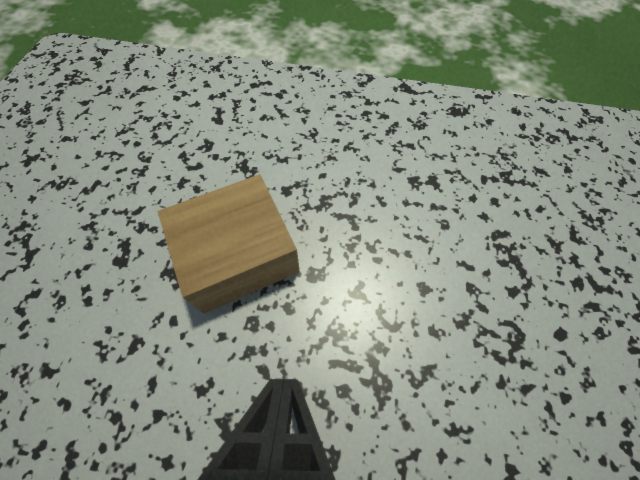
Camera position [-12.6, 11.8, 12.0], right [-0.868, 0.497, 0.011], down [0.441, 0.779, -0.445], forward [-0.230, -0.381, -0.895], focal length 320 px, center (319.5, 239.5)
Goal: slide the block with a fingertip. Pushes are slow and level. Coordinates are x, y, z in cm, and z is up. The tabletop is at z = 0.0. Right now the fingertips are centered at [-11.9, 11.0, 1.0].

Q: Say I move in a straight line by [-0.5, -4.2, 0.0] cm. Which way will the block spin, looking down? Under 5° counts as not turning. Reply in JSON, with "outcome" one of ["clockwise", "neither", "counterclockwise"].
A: {"outcome": "neither"}
